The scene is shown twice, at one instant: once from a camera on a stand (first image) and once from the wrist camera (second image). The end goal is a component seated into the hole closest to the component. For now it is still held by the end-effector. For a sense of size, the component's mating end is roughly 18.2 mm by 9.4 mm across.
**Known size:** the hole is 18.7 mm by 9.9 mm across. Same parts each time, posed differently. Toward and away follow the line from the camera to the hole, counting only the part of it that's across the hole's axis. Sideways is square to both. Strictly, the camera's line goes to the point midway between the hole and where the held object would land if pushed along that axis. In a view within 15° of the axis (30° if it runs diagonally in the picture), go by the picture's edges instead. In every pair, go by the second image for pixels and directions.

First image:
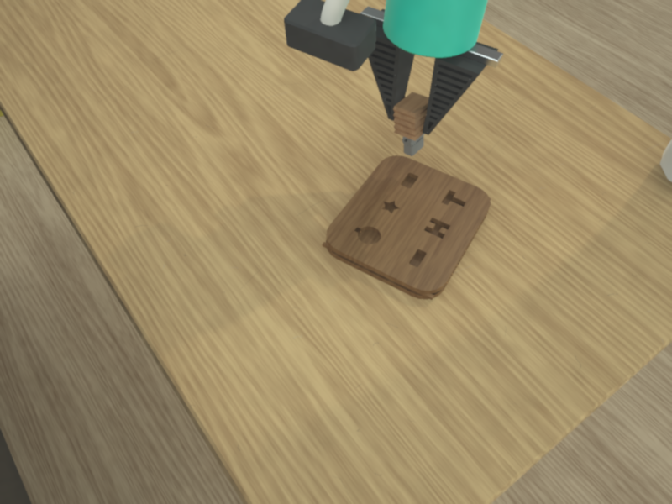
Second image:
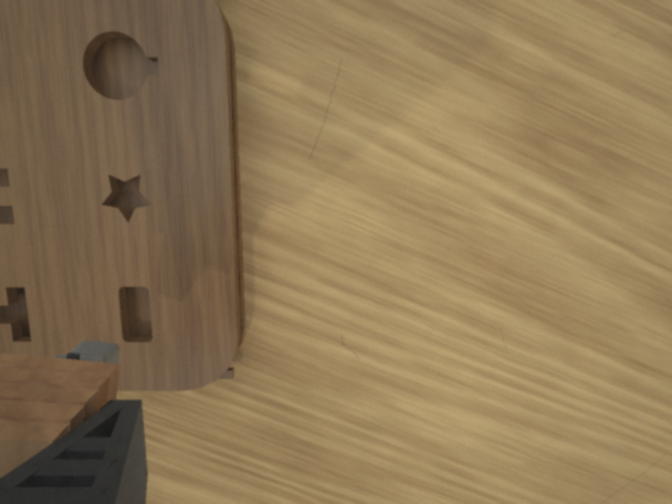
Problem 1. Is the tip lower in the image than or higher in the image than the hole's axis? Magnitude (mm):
7.9 mm lower

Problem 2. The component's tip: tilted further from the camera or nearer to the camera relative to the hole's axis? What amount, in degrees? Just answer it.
8° further

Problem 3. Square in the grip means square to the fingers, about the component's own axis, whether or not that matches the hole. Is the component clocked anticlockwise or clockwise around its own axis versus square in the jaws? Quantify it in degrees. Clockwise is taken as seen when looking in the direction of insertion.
10° clockwise
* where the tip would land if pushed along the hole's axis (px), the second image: [150, 334]

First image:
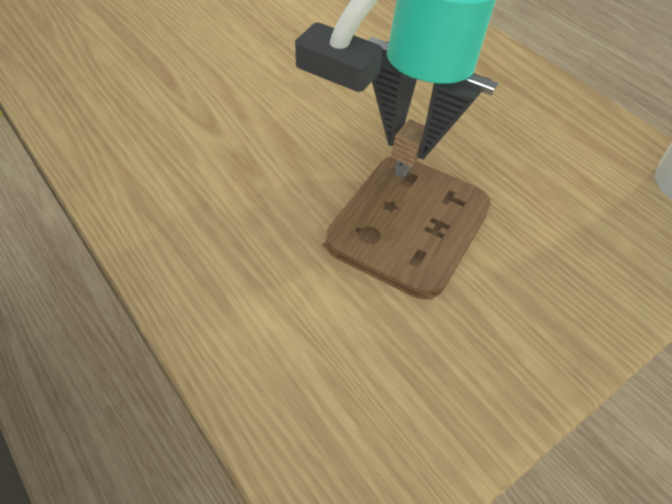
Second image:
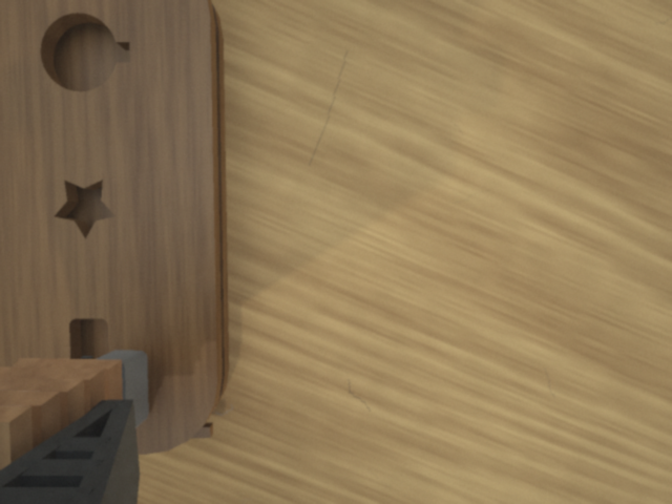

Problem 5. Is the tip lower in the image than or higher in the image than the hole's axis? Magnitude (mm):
12.0 mm lower

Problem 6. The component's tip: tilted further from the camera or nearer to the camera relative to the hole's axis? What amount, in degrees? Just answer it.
3° nearer

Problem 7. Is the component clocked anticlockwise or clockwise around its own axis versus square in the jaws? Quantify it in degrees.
0°

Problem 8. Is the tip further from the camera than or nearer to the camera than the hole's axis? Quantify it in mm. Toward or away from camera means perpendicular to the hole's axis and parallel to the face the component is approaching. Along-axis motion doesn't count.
5.3 mm nearer
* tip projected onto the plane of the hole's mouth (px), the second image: [131, 383]

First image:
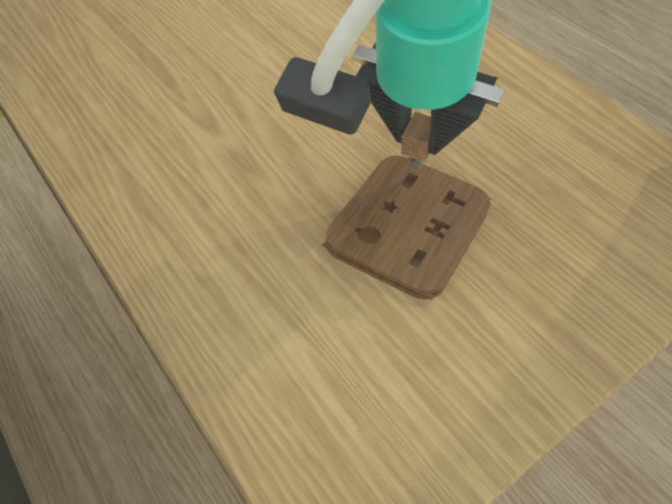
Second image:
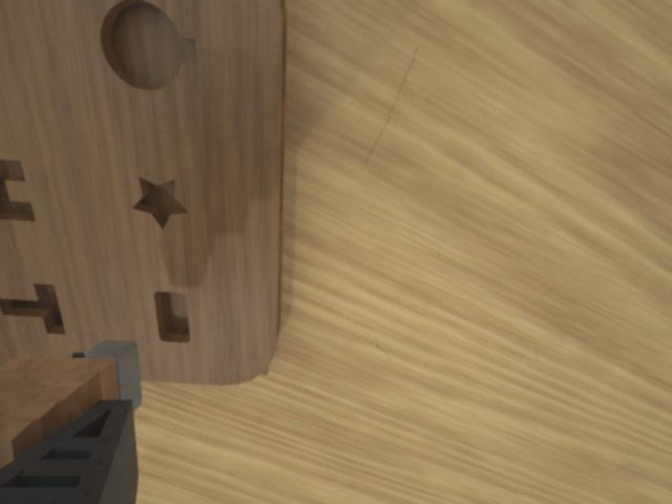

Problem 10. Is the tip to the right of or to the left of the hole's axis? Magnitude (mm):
2.7 mm left

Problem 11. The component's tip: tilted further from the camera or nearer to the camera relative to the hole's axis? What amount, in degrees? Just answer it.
13° further

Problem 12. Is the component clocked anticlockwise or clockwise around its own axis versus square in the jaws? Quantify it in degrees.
0°
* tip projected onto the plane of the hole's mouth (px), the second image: [162, 317]

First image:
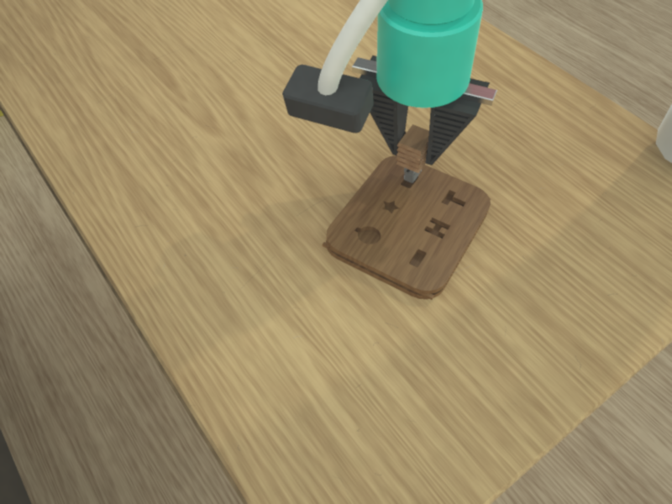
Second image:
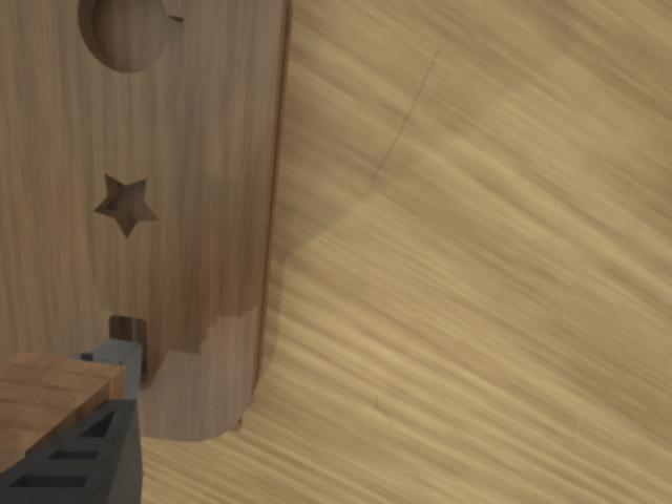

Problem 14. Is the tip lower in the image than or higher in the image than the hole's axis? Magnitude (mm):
3.3 mm lower

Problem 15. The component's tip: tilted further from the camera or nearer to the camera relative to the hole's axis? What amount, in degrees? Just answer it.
7° further

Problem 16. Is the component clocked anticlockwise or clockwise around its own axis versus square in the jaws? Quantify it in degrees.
9° clockwise

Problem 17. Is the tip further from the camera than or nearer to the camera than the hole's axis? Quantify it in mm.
4.2 mm further
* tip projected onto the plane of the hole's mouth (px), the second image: [128, 367]

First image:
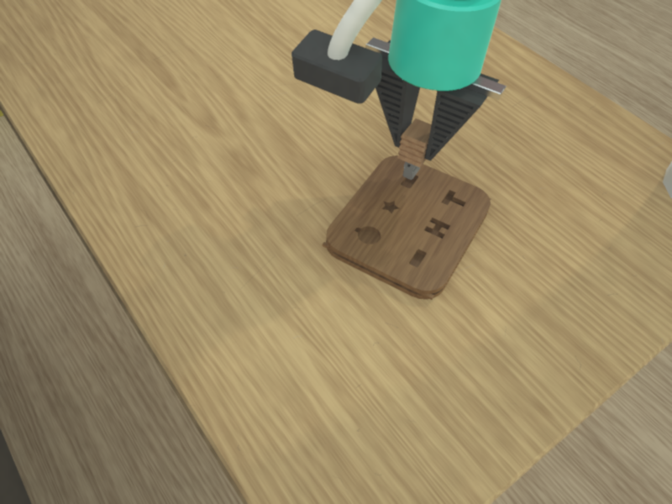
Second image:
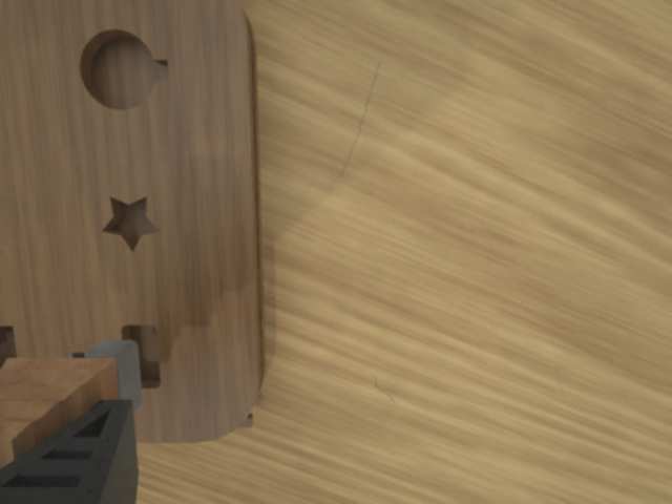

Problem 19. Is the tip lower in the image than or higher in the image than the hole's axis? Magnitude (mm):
0.0 mm

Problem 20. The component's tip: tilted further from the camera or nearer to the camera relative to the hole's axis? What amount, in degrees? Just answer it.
0°

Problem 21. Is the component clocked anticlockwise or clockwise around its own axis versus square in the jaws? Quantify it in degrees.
0°

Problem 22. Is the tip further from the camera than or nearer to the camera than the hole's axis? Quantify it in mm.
0.0 mm
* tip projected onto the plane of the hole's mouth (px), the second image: [141, 357]

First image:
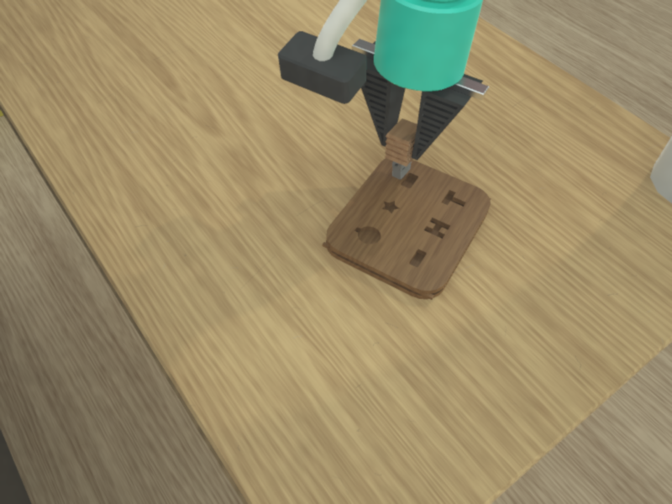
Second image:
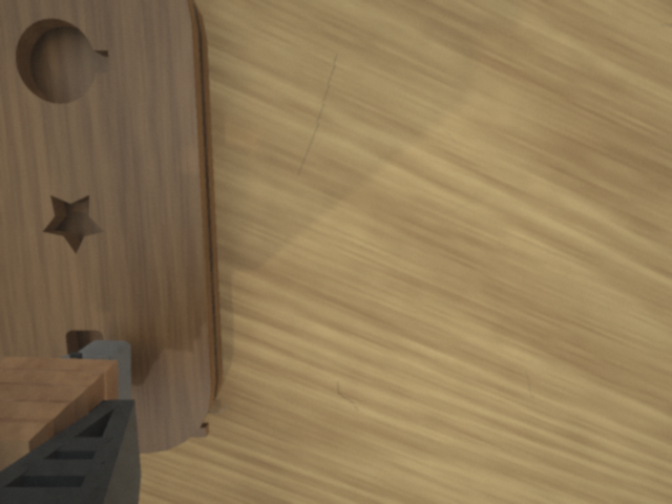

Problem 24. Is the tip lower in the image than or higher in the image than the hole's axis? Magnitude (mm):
5.9 mm lower

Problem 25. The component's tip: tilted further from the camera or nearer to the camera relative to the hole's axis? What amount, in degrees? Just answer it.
3° further

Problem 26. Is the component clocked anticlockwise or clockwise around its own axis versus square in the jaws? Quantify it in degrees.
4° clockwise

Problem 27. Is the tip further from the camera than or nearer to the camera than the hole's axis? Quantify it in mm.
7.2 mm nearer
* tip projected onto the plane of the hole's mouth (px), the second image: [122, 365]
